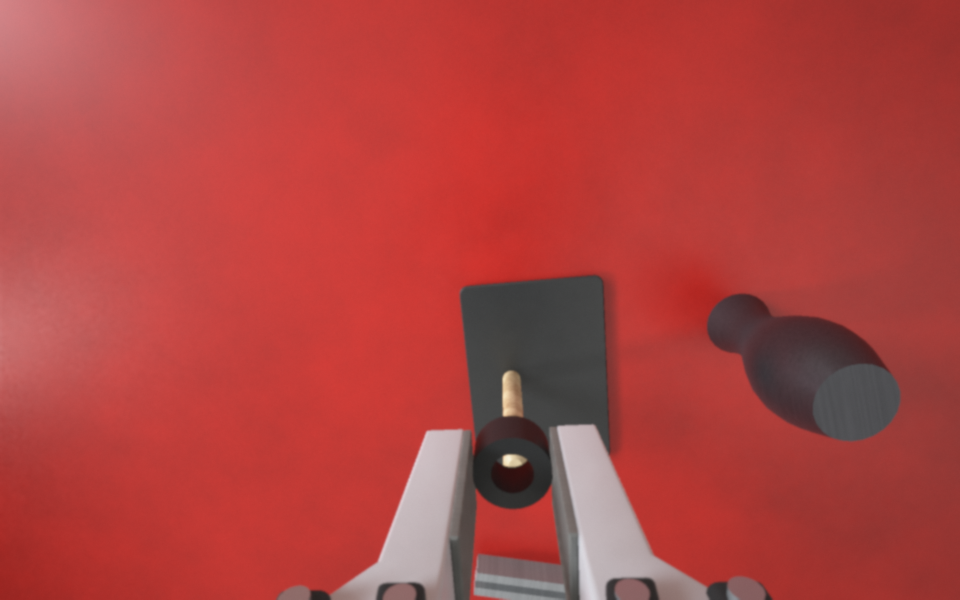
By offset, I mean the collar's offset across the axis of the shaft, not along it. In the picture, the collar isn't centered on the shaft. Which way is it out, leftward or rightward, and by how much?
Leftward, 1 mm
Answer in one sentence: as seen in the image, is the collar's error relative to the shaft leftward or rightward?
Its error is leftward.
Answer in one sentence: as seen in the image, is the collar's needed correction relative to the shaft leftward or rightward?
Its needed correction is rightward.
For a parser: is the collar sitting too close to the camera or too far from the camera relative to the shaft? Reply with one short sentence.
It is too close to the camera.
